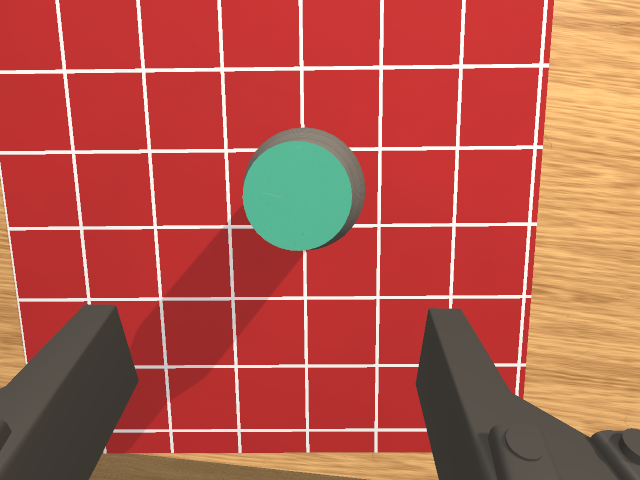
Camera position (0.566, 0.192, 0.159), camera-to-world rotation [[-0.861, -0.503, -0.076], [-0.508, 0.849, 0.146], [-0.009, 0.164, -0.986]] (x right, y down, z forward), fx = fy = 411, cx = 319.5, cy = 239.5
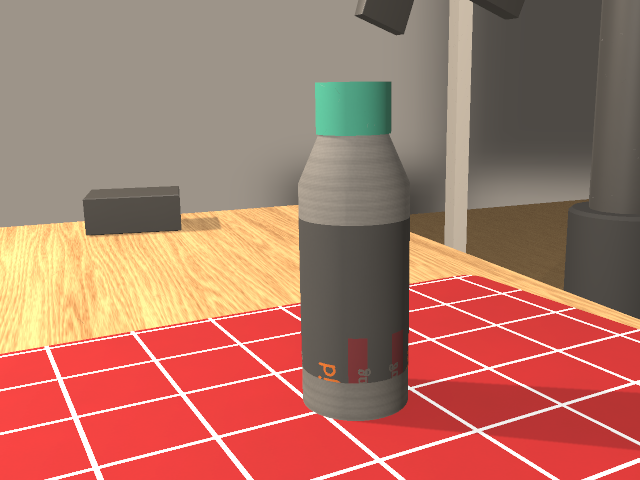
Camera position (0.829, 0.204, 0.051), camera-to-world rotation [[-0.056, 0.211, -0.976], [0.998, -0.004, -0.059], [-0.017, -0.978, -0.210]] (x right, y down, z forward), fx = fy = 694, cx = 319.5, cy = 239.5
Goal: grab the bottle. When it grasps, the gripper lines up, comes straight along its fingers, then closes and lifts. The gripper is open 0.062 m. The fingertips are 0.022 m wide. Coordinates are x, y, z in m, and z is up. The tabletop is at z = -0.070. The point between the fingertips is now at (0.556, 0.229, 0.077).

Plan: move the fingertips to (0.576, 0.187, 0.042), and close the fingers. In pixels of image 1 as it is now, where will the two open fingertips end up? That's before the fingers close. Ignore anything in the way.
(188, 136) and (410, 138)

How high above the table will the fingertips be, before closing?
0.112 m

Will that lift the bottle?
Yes.

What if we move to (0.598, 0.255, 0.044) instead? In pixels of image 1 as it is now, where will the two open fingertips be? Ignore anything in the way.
(14, 301) and (224, 304)

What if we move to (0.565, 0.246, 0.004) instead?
(177, 291) and (334, 293)
